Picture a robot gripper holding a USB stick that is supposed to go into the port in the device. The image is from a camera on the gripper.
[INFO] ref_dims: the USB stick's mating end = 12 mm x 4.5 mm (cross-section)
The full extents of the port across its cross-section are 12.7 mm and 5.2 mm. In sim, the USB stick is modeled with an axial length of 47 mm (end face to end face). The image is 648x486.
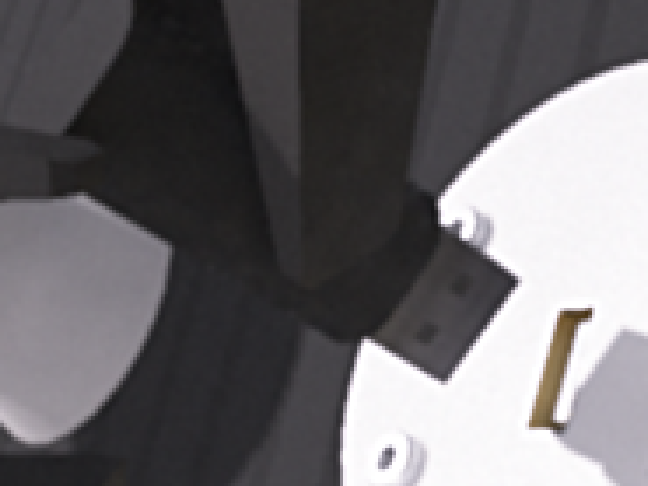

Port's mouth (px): (560, 368)
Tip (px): (473, 324)
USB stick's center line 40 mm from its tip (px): (142, 116)
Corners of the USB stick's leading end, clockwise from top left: (500, 260), (526, 280), (446, 389), (422, 366)
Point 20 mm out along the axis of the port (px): (409, 278)
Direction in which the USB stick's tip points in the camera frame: [0.71, 0.43, 0.56]
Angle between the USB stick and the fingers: 40 degrees
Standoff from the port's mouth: 10.2 mm
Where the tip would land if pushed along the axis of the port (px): (548, 368)
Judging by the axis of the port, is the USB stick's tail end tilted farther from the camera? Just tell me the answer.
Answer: No
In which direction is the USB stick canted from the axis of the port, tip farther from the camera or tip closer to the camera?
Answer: Farther
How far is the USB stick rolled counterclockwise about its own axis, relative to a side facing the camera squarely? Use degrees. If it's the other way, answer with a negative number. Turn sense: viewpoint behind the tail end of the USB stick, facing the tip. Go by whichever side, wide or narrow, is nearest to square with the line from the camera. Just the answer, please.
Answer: -6
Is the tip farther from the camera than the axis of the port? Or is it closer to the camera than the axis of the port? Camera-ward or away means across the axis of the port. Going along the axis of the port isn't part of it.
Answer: Farther
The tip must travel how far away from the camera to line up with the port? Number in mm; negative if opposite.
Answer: -1.4
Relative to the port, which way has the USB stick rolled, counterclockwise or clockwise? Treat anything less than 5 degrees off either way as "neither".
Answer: Clockwise
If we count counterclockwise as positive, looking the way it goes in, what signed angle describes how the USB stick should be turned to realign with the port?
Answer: 30°
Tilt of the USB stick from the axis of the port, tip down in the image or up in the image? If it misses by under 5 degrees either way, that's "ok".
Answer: ok
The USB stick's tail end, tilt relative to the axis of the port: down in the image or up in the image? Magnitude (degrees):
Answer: Up, 1 degree
